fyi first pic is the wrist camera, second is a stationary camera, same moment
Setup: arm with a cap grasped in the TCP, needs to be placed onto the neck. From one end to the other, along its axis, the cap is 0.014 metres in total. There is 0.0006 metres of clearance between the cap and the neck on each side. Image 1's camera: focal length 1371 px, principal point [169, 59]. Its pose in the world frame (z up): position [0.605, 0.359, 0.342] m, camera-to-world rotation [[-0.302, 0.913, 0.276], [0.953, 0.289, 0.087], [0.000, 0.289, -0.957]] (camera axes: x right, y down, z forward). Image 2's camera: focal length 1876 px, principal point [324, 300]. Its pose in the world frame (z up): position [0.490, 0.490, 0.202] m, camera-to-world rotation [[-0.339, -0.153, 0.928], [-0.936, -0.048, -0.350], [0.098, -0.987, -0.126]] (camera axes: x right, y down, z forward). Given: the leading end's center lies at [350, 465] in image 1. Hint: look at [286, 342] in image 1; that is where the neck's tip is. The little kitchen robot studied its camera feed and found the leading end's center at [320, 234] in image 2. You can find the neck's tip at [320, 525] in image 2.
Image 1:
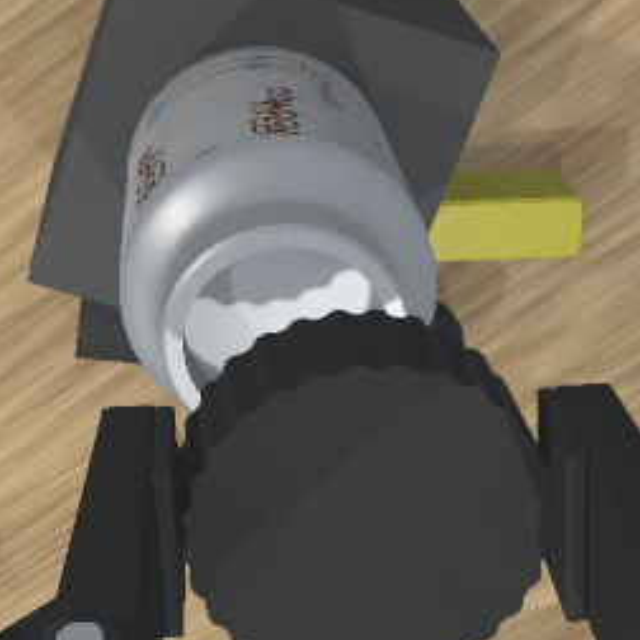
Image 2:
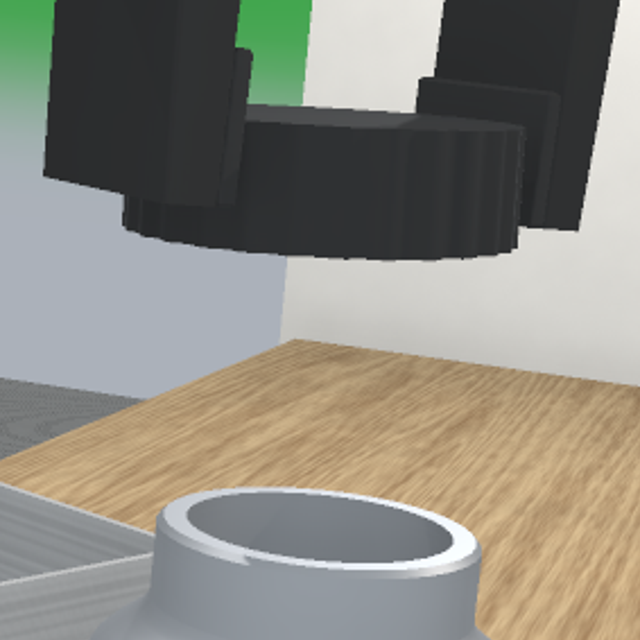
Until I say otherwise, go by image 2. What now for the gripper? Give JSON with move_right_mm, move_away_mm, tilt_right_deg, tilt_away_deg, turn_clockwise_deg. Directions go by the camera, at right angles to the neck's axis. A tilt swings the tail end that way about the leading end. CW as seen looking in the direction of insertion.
{"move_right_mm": 3.5, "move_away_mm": 4.5, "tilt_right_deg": 2, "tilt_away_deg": 1, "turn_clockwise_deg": 0}
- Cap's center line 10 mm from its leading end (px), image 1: [363, 511]
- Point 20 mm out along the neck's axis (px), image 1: [297, 409]
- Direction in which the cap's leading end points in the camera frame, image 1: [-0.04, -0.30, 0.95]
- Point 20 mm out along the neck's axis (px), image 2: [336, 366]
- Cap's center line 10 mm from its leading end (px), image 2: [324, 150]
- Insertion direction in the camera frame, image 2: [-0.10, 0.99, 0.13]
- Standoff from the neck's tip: 36 mm
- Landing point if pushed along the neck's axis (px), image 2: [290, 531]
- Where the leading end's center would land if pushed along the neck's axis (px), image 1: [321, 335]
